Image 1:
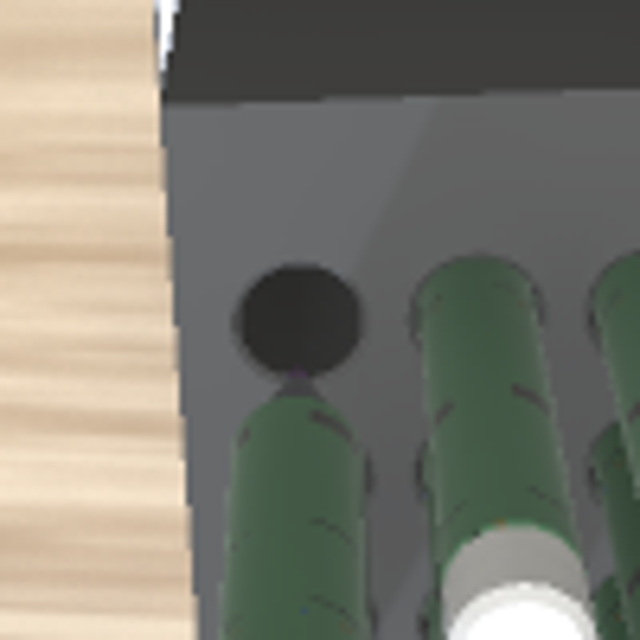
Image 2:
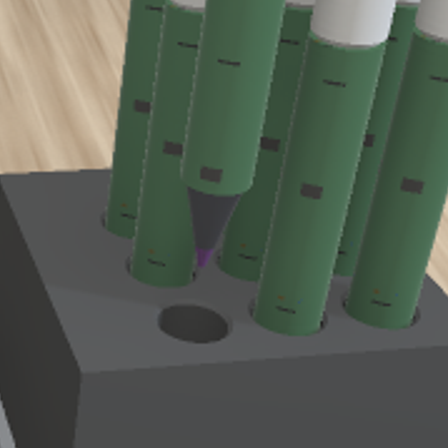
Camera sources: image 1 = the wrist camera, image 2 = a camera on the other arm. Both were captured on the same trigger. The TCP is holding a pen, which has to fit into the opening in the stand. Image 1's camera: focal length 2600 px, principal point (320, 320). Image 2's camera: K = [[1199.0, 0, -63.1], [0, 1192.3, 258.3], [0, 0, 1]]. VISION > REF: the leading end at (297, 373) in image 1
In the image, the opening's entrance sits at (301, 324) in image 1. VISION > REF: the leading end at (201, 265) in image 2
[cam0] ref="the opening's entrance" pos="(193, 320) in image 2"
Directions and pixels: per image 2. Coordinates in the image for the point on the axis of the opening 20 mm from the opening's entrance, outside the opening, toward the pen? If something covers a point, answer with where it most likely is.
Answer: (210, 215)
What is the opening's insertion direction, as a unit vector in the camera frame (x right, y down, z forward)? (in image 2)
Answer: [-0.03, 0.85, 0.52]
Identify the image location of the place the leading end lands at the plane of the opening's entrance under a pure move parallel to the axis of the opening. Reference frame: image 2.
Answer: (192, 321)
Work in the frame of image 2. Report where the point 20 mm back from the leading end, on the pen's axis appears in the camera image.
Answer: (219, 154)
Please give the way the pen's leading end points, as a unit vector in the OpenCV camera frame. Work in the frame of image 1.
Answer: [0.00, -0.41, 0.91]
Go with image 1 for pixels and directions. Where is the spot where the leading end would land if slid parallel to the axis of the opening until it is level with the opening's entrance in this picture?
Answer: (298, 322)
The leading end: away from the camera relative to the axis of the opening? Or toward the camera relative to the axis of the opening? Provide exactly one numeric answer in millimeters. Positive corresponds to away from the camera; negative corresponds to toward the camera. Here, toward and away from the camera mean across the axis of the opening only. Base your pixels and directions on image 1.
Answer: -0.2
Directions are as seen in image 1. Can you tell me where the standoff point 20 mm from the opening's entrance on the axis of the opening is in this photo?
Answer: (299, 420)
